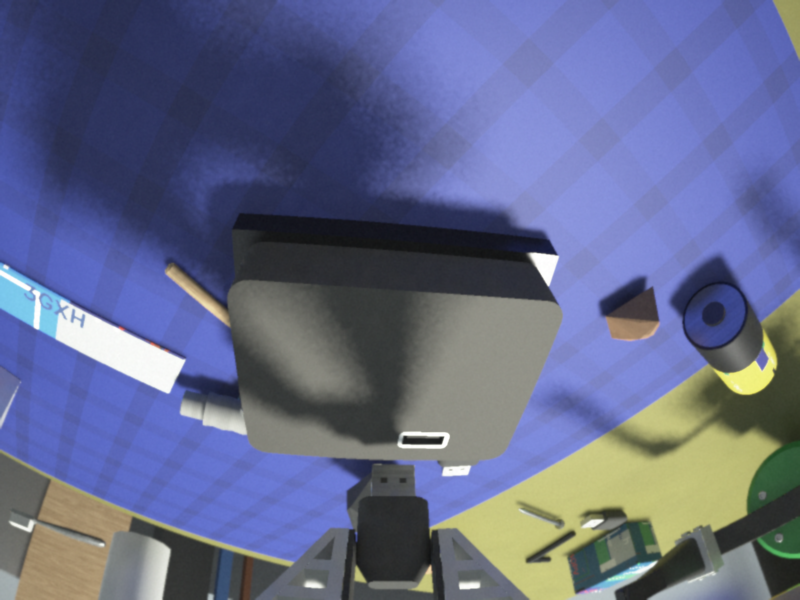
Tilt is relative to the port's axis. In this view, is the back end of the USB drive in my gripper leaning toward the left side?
Yes
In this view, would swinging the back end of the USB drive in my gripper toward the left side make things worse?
Yes
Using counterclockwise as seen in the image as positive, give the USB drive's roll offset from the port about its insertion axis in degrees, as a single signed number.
6.4
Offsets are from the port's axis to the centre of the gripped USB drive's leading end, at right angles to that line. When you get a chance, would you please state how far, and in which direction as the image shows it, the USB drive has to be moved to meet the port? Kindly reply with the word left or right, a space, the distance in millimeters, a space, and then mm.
right 9 mm
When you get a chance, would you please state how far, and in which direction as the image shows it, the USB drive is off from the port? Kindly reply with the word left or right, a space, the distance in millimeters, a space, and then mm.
left 9 mm
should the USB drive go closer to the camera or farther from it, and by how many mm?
closer to the camera, 2 mm
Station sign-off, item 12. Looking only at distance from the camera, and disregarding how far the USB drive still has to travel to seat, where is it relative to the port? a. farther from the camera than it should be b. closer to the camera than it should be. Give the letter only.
a
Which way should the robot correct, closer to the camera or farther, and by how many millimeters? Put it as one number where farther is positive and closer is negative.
-2 mm
